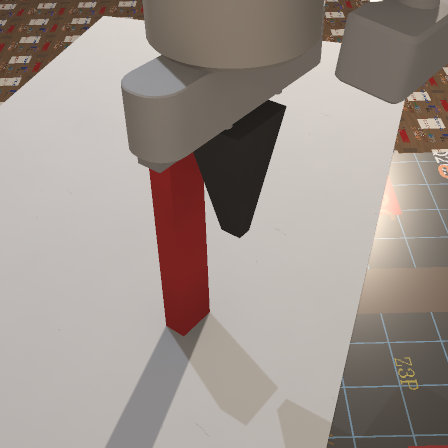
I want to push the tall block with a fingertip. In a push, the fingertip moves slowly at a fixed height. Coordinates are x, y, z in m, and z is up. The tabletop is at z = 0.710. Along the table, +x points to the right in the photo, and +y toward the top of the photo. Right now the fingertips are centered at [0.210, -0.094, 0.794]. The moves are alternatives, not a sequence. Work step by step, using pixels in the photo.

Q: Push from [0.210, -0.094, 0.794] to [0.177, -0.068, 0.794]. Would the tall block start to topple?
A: Center of mass: [182, 243]
Path: [235, 231] to [168, 199]
The push is 0.084 m up, and the edge of the base is 0.007 m past the center of mass.
Tipping takes table friction over about 0.1, and most tables have more.
Answer: Yes.

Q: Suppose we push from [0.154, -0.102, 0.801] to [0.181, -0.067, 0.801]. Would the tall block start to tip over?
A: Center of mass: [182, 243]
Path: [112, 233] to [175, 187]
The push is 0.091 m up, and the edge of the base is 0.012 m past the center of mass.
Tipping takes table friction over about 0.1, and most tables have more.
Answer: Yes
